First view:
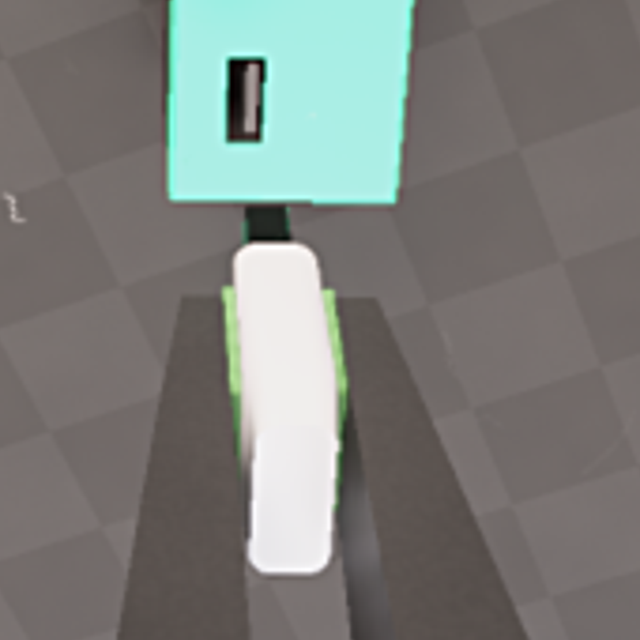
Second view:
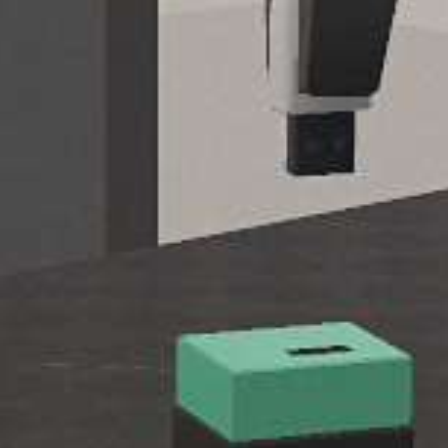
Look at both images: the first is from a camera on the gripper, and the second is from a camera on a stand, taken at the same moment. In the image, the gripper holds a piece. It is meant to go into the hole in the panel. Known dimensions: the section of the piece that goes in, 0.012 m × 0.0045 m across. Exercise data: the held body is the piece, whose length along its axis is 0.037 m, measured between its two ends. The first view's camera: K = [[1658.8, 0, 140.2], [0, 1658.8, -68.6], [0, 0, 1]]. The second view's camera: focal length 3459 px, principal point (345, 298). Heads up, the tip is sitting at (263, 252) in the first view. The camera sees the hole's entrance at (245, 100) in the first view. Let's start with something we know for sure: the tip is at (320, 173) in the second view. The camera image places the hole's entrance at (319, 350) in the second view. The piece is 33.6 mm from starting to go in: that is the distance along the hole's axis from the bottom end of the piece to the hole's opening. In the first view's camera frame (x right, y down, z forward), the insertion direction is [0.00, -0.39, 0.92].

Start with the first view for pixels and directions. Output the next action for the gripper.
It's lined up and straight, so push it straight in.
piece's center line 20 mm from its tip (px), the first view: (277, 373)
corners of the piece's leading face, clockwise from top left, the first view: (244, 204), (287, 204), (282, 300), (240, 299)
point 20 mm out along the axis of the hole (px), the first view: (254, 186)
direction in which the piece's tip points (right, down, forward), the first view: [0.00, -0.39, 0.92]
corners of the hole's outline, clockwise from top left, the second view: (282, 350), (345, 344), (356, 351), (293, 356)
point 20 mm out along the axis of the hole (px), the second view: (320, 245)
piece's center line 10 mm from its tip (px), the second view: (321, 119)
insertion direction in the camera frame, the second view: [-0.02, 0.97, 0.23]
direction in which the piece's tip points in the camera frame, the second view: [-0.02, 0.97, 0.22]
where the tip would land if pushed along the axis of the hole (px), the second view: (317, 350)
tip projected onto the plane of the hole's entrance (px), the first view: (246, 98)
